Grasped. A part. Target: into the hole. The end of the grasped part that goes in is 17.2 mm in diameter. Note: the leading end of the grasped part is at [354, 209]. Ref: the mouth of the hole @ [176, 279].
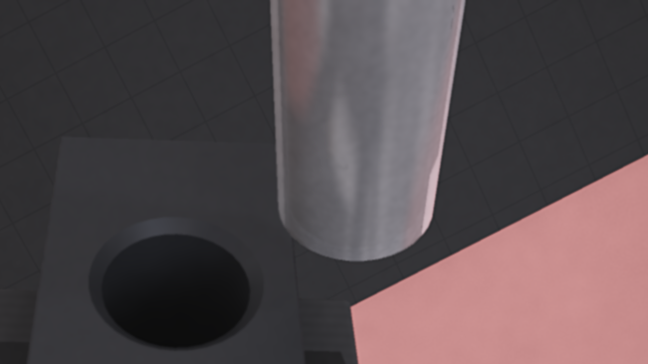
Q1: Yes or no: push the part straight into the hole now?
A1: No. Tilt the part's tail end 8.1° to the right and 2.5° further from the camera, pivoting on its tip. Shift the part 20 mm to the left and 4 mm nearer to the camera. Then push it straight in.
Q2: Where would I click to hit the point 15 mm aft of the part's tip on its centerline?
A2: [360, 106]
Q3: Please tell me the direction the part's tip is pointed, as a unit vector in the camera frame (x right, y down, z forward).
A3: [0.11, 0.63, 0.77]
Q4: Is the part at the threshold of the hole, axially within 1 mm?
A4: no
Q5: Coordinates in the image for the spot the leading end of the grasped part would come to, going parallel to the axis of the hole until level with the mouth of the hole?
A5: [336, 278]
